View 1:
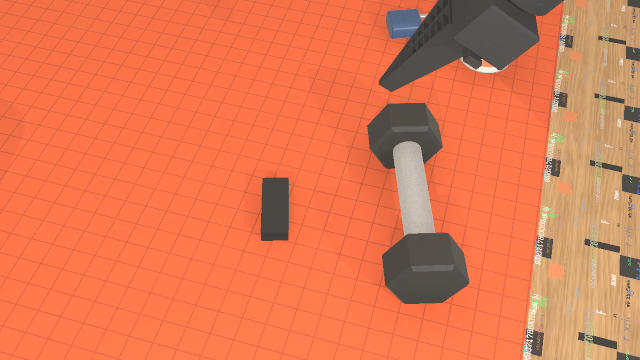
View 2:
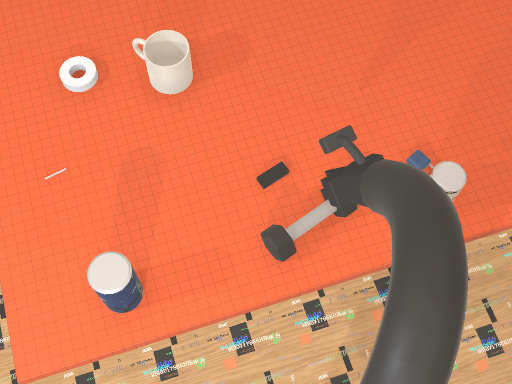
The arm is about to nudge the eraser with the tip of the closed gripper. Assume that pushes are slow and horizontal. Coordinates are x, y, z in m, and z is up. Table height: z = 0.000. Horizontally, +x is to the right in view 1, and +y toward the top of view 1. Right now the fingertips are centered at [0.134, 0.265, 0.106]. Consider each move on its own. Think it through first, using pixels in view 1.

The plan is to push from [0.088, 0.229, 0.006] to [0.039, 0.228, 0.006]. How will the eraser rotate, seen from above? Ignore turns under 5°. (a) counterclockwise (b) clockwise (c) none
Center of mass: [275, 208]
Path: [323, 201] to [264, 201]
Looking along the push, its line passes 0.007 m right of the center of mass.
Pushing on the right turns it counterclockwise.
Answer: a

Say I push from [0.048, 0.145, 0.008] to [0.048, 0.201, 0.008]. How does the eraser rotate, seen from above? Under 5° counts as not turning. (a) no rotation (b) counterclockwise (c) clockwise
Center of mass: [275, 208]
Path: [270, 287] to [274, 227]
The line of the push goes through the center of mass.
That leaves almost no lever to turn it.
Answer: a

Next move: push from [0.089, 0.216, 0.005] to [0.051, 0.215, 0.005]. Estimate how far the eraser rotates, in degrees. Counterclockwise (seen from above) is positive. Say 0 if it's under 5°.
Center of mass: [275, 208]
Path: [324, 215] to [277, 216]
Looking along the push, its line passes 0.007 m left of the center of mass.
Pushing on the left turns it clockwise.
Answer: -22

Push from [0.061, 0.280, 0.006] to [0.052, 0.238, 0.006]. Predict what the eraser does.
Center of mass: [275, 208]
Path: [292, 154] to [280, 192]
The line of the push goes through the center of mass.
That leaves almost no lever to turn it.
Answer: It slides along with almost no turn.

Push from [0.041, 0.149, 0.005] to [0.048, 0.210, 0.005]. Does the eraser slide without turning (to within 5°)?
Center of mass: [275, 208]
Path: [262, 286] to [273, 220]
The line of the push goes through the center of mass.
That leaves almost no lever to turn it.
Answer: Yes.
